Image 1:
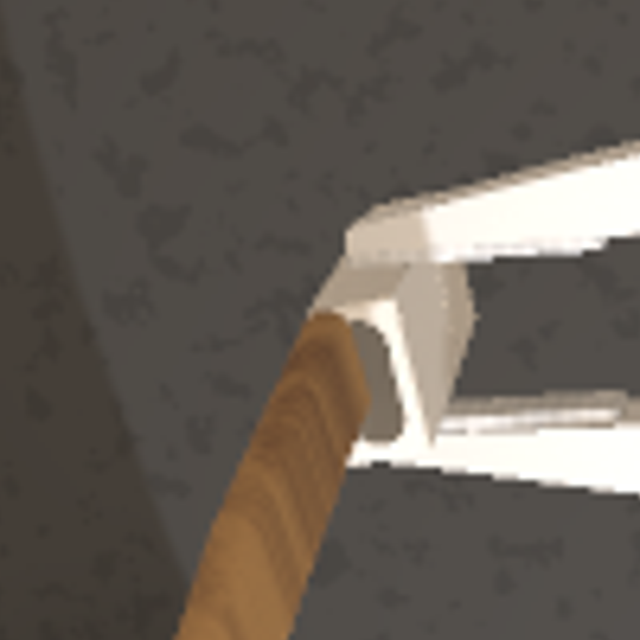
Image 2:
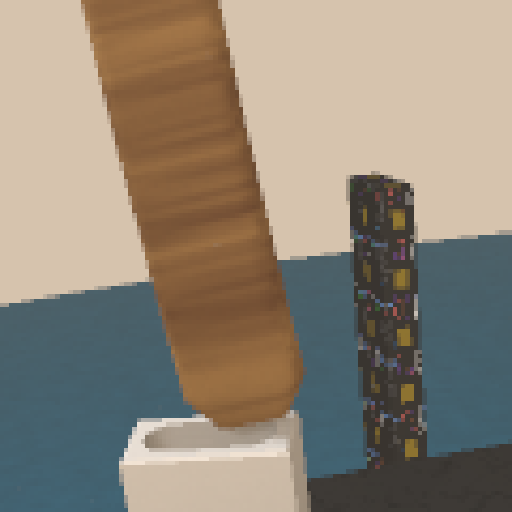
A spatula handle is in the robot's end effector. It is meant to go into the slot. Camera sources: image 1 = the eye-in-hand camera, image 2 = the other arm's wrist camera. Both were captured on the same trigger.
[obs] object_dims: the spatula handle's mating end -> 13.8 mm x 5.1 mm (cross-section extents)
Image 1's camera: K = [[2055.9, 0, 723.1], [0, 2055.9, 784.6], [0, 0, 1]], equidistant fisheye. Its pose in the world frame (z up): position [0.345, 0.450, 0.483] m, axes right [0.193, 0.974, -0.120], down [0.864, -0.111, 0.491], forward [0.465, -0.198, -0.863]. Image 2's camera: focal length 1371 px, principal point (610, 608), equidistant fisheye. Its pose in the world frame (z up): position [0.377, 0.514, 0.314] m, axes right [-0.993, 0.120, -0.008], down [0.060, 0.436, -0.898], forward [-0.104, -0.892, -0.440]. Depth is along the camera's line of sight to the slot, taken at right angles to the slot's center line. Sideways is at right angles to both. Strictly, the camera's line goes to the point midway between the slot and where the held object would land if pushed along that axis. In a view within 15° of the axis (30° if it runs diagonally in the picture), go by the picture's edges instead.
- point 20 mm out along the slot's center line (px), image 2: (186, 264)
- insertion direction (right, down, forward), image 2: [-0.01, 0.82, 0.57]
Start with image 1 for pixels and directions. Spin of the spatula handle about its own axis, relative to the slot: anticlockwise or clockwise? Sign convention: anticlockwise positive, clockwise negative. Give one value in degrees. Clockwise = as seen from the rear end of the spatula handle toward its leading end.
1
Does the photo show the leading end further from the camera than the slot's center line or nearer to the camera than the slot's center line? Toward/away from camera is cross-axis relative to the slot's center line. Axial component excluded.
nearer
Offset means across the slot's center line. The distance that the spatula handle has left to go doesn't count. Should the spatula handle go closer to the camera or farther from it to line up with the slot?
Farther
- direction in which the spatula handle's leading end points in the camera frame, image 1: [0.01, -0.60, 0.80]
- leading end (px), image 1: (343, 349)
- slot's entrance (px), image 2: (210, 434)
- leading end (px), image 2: (253, 418)
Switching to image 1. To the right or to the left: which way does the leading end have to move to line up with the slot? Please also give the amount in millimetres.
right, 4.4 mm
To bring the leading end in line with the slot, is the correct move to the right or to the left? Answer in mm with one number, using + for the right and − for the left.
4.4
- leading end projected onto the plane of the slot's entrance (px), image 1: (344, 347)
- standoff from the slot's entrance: 0.8 mm
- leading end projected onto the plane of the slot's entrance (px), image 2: (254, 424)
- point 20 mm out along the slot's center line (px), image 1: (343, 438)
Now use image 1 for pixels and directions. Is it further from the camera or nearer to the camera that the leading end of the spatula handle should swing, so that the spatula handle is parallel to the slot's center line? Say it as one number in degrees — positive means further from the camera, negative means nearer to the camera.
9
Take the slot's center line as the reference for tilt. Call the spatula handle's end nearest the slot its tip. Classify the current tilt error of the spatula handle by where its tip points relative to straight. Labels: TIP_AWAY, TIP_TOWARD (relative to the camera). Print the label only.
TIP_TOWARD
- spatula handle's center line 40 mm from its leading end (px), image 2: (164, 66)
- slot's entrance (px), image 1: (368, 383)
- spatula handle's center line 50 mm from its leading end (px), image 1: (252, 575)
